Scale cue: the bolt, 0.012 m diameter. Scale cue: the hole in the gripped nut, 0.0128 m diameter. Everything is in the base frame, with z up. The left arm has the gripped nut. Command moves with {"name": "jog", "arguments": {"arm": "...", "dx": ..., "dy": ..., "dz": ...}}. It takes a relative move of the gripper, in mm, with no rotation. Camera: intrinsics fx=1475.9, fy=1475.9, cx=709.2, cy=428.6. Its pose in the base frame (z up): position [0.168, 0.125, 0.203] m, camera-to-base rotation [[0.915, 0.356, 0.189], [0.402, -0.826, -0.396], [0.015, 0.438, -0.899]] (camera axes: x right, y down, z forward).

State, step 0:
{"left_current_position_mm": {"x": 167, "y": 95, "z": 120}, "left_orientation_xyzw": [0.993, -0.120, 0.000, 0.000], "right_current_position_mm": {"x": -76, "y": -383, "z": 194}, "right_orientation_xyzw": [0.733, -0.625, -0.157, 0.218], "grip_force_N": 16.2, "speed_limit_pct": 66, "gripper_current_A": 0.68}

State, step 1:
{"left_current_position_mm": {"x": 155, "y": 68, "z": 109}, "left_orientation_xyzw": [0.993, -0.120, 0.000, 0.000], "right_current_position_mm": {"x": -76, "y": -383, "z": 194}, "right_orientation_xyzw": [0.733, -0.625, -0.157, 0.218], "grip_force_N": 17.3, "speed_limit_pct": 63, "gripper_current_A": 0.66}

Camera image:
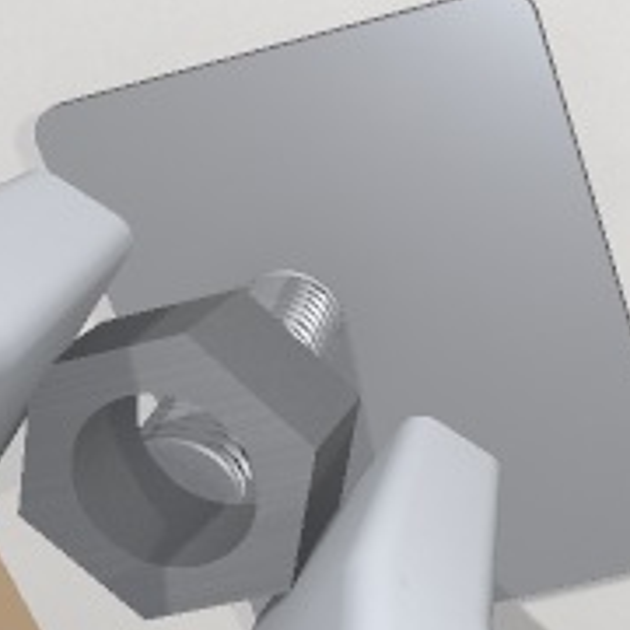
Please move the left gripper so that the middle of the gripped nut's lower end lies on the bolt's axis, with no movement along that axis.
{"name": "jog", "arguments": {"arm": "left", "dx": -4, "dy": -17, "dz": 0}}

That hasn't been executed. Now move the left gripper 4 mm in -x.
{"name": "jog", "arguments": {"arm": "left", "dx": -4, "dy": 0, "dz": 0}}

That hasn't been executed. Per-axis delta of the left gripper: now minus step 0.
{"x": -12, "y": -27, "z": -11}
